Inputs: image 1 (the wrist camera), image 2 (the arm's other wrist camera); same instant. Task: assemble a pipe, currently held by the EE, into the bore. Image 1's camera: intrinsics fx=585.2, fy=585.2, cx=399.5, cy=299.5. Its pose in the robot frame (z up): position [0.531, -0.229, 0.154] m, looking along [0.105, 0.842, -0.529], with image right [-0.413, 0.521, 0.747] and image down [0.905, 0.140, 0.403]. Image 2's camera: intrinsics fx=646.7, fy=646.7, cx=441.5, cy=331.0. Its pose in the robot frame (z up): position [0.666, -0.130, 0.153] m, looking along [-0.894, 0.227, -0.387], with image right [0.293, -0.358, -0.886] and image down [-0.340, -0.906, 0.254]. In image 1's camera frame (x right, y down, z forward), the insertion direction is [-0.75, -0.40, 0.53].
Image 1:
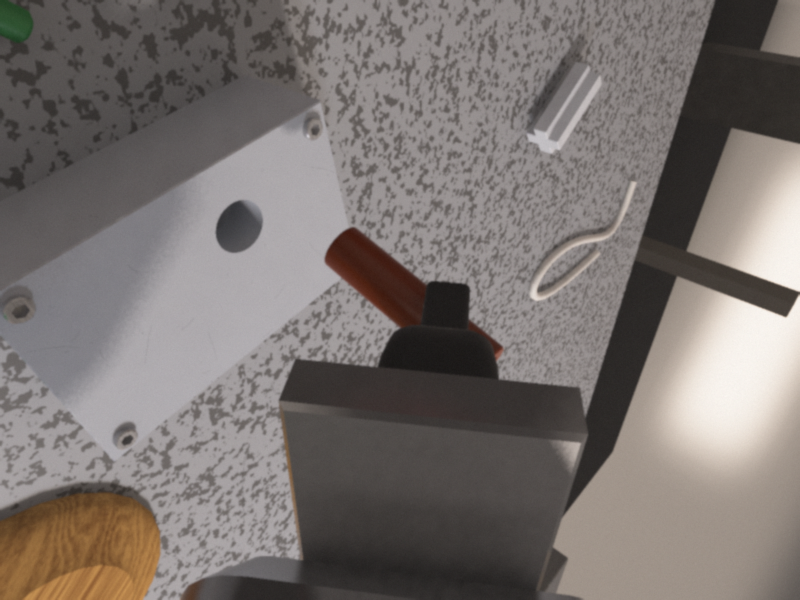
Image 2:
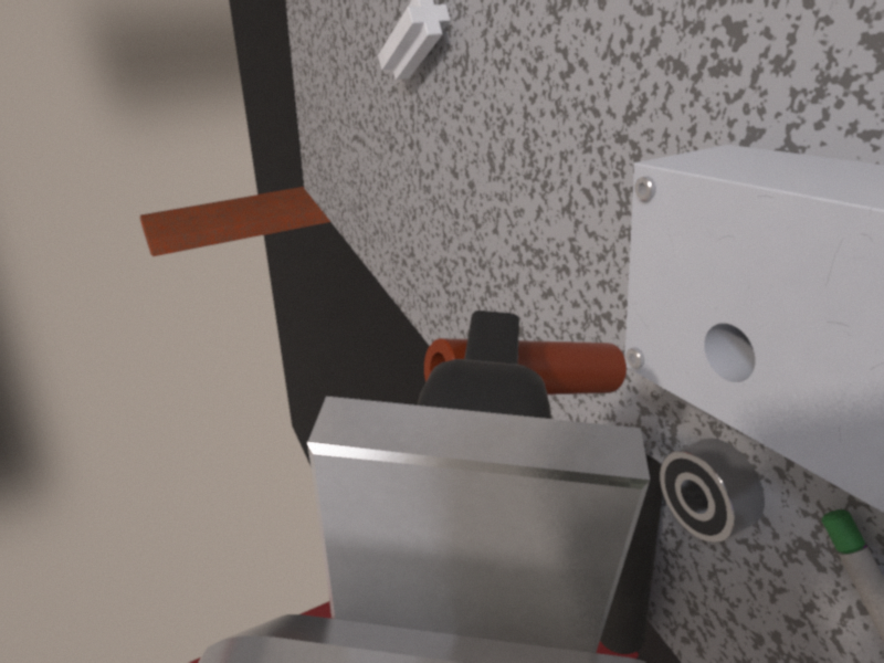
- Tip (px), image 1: (341, 246)
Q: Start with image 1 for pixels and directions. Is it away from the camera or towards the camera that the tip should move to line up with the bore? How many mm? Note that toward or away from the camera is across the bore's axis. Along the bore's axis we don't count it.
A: Towards, 6.0 mm
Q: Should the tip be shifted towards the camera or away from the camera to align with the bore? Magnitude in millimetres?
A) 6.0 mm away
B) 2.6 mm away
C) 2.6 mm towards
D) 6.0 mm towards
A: D
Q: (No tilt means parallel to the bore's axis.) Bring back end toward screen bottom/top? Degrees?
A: Toward screen top, 11.1°
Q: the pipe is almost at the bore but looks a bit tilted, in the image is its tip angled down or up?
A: its tip is angled up.
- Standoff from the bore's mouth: 28.6 mm
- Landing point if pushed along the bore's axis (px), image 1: (268, 209)
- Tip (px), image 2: (607, 367)
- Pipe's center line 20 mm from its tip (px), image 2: (540, 368)
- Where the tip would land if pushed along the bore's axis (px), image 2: (697, 336)
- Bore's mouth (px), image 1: (240, 226)
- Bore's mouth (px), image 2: (728, 352)
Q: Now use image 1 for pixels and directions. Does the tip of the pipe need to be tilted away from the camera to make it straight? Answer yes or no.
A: yes
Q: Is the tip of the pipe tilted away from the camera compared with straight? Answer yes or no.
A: no
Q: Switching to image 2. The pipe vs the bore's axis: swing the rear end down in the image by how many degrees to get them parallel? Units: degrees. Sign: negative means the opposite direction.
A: +13.4
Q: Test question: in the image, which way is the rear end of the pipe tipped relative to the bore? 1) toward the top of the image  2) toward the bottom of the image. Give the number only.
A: 1
